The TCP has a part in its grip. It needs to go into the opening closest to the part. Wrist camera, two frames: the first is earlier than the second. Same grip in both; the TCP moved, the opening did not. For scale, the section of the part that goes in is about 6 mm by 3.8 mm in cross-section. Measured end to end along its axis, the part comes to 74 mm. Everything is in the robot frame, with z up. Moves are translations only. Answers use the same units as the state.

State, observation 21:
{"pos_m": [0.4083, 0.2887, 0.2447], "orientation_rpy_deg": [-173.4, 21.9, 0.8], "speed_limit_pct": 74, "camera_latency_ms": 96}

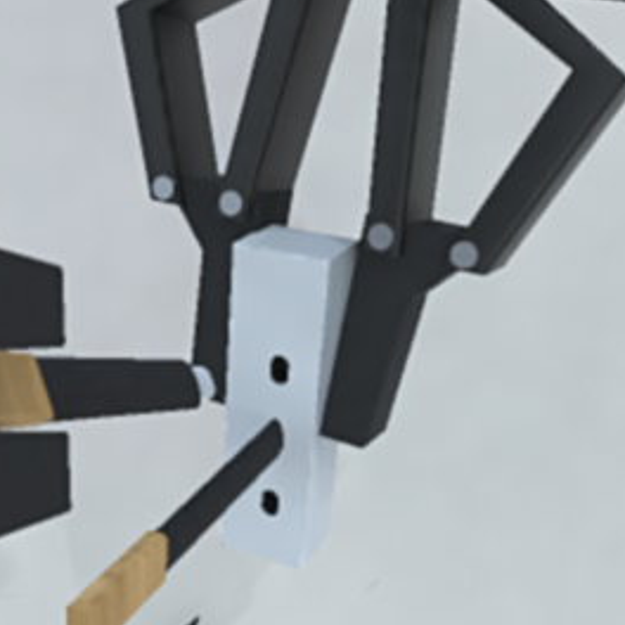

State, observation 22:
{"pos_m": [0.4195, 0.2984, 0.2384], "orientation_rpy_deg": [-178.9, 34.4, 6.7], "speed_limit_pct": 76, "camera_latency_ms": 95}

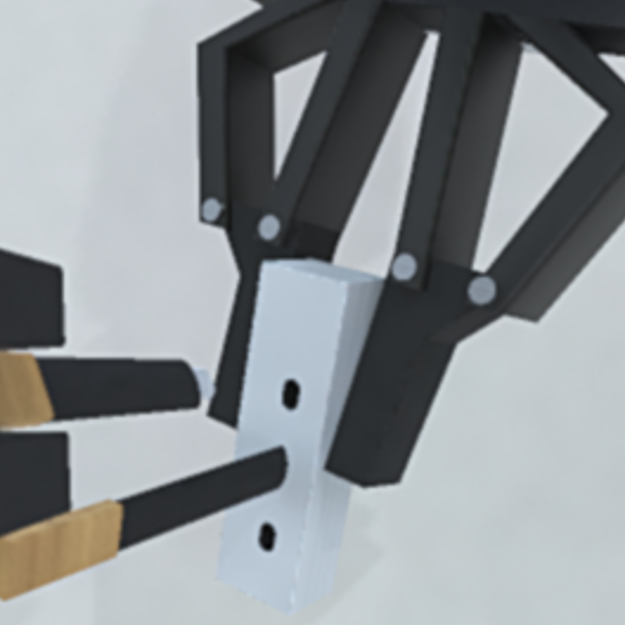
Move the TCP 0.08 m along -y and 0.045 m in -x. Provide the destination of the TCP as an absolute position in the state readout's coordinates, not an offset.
[0.3745, 0.2184, 0.2384]

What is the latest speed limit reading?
76%
